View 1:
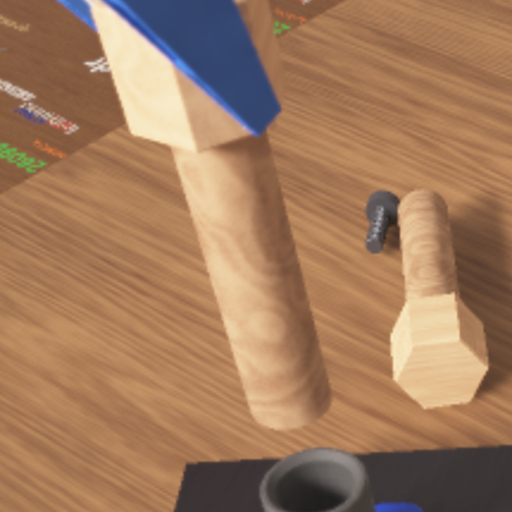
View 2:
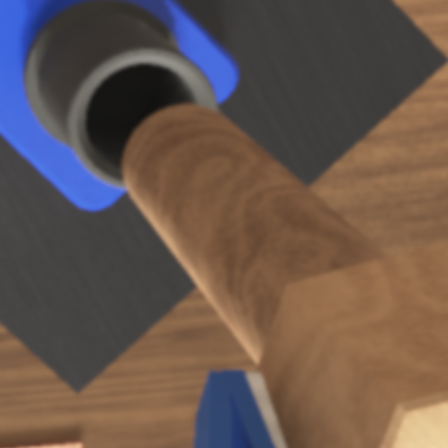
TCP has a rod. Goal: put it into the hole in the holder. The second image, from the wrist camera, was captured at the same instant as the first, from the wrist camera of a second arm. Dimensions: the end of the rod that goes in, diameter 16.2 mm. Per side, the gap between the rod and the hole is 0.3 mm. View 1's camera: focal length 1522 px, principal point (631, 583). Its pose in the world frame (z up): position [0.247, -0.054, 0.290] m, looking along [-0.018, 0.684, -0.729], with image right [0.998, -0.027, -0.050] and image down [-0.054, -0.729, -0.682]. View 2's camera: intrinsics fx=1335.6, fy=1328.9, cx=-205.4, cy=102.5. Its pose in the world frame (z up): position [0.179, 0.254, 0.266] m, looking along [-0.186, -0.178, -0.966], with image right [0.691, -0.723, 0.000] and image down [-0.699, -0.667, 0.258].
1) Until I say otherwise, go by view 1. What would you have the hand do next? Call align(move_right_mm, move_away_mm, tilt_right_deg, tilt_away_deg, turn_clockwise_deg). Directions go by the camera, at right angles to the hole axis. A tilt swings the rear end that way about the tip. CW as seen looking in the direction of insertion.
align(0.0, -0.2, 0, 0, 0)
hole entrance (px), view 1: (313, 482)
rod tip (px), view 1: (291, 402)
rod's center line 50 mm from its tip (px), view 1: (230, 180)
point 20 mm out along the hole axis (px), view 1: (293, 408)
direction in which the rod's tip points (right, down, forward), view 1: [0.05, 0.68, 0.73]
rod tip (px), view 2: (183, 163)
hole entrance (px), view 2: (143, 120)
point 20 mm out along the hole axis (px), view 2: (181, 160)
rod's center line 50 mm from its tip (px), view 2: (330, 319)
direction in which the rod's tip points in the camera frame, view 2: [0.00, -0.26, 0.97]
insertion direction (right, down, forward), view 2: [0.00, -0.26, 0.97]
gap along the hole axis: 21.4 mm
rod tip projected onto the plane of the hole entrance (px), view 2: (143, 119)
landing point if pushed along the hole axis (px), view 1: (313, 481)
